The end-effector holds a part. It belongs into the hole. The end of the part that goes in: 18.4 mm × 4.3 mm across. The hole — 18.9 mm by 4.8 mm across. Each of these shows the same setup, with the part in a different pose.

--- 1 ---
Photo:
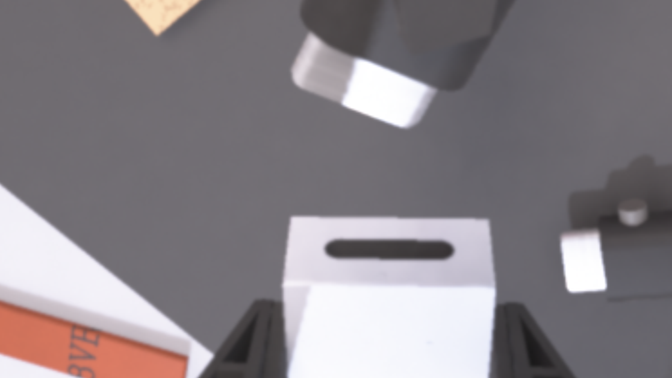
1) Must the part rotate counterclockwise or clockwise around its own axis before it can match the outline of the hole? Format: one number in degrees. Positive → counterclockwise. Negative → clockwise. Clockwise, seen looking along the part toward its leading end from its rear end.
0
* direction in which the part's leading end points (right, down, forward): [-0.40, 0.71, 0.58]

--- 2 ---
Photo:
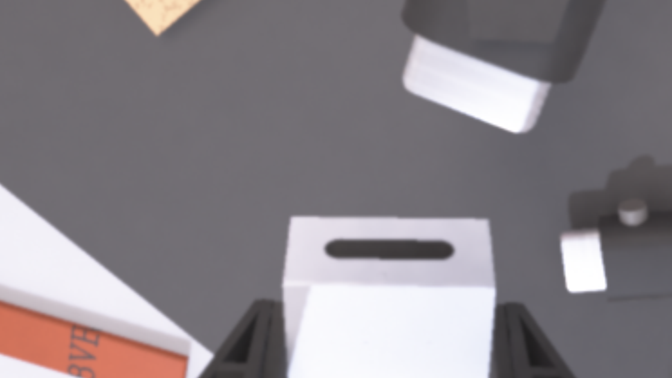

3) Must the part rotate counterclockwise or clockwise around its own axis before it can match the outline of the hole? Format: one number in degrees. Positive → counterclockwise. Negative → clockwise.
15
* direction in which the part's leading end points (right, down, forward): [-0.25, 0.80, 0.55]

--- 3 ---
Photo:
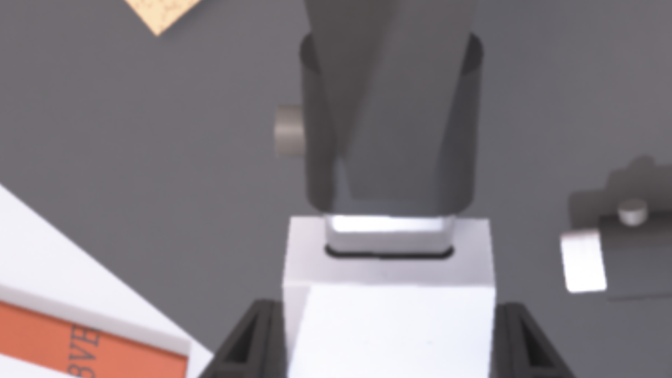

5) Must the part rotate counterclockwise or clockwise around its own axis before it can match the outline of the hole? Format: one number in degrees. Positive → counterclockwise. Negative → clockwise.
0
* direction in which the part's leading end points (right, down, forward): [0.01, 0.81, 0.59]

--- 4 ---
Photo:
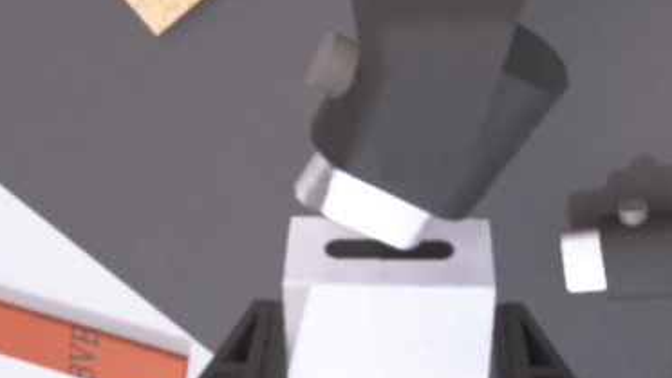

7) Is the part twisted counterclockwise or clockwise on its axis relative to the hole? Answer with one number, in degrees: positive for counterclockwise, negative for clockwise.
0
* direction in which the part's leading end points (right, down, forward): [-0.48, 0.70, 0.53]

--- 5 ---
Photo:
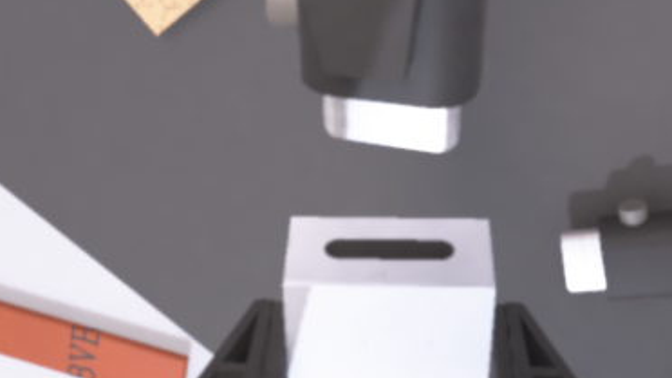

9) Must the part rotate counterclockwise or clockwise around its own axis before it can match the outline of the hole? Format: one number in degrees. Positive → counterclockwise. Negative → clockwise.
12
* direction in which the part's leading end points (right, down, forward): [0.01, 0.78, 0.63]

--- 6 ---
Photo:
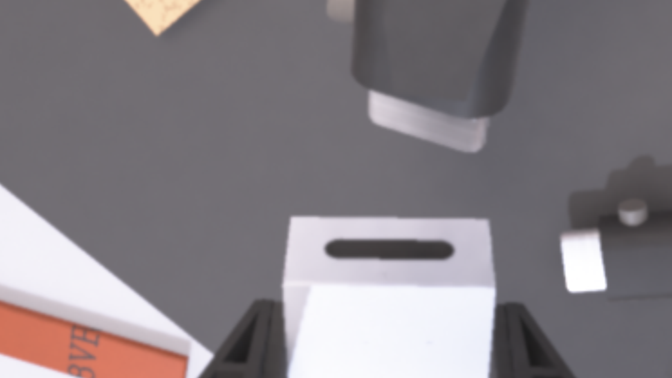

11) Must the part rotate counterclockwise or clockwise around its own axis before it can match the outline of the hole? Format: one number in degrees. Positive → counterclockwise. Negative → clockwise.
22
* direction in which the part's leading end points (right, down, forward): [-0.05, 0.73, 0.68]

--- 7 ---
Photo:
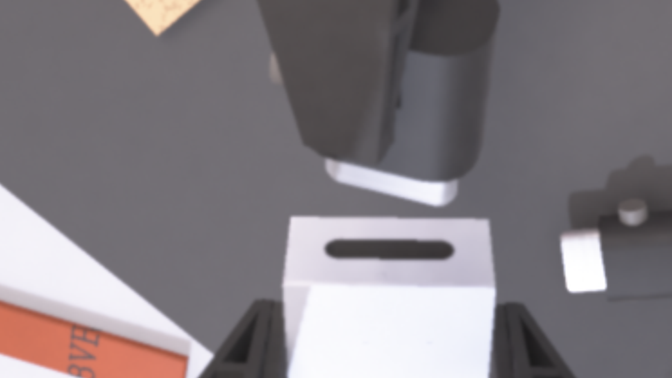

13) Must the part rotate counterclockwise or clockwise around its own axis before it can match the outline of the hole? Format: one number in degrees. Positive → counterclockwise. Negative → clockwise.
16
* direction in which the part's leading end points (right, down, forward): [-0.01, 0.65, 0.76]

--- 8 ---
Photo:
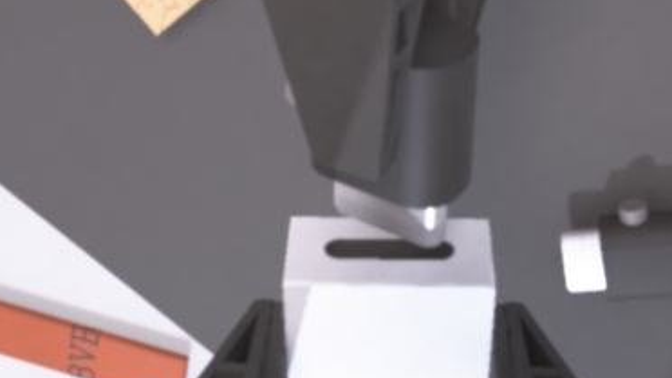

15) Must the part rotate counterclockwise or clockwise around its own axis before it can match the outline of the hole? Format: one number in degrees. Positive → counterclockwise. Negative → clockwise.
32
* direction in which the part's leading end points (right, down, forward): [0.01, 0.81, 0.59]
